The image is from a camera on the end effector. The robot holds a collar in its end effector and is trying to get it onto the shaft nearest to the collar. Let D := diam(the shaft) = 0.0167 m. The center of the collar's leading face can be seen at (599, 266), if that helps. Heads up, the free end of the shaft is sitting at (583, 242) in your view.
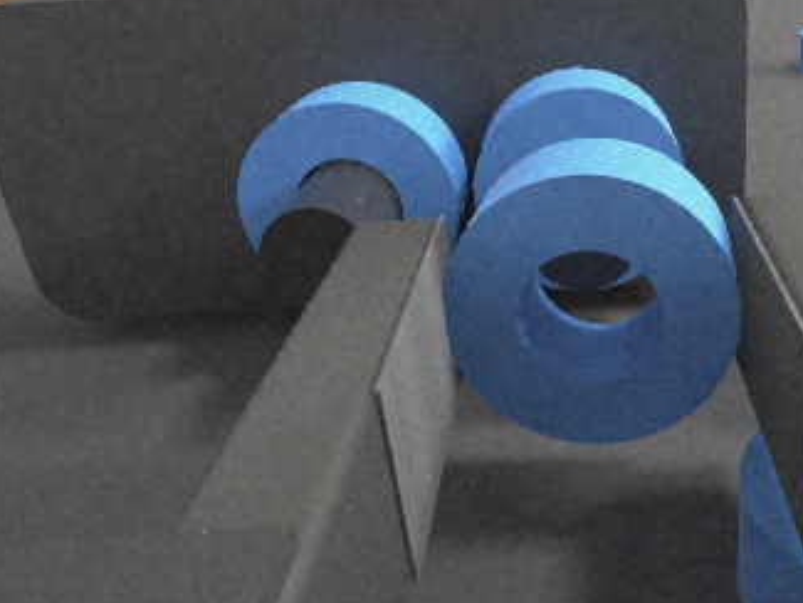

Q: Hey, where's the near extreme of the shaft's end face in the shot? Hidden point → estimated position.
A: (580, 190)
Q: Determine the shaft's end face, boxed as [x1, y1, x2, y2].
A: [528, 190, 637, 291]
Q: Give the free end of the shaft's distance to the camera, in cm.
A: 12.9 cm
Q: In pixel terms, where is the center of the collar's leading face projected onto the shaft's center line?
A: (584, 268)
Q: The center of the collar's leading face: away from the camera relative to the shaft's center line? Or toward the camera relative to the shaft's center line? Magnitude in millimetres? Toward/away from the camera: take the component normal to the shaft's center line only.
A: Toward, 0.2 mm
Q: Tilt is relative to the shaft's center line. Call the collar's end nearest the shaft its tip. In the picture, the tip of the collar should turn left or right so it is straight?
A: left
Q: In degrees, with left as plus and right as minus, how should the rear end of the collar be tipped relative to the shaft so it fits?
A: -6.2°
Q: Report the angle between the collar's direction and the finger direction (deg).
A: 6.3°
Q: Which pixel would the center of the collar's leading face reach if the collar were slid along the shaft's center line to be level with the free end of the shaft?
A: (597, 240)
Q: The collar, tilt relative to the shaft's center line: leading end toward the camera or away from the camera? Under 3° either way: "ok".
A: ok
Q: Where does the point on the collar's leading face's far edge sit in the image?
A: (606, 380)
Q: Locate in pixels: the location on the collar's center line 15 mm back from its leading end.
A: (590, 314)
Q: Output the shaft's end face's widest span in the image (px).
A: 109 px
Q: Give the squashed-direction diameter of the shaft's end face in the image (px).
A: 100 px
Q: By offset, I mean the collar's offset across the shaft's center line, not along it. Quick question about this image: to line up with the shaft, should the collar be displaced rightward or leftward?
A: It should be displaced leftward.
